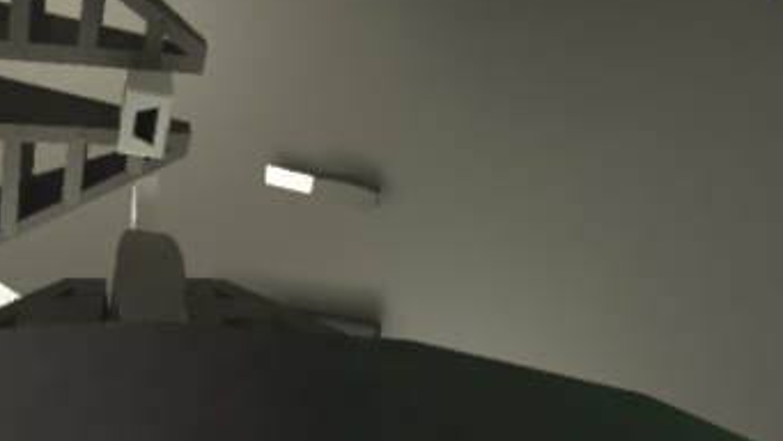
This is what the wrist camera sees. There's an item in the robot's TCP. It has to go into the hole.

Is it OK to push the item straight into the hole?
Yes. It's lined up and straight, so slide it straight in.
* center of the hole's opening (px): (145, 125)
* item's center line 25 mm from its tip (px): (144, 294)
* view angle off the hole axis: 21°
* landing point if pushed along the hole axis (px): (144, 125)
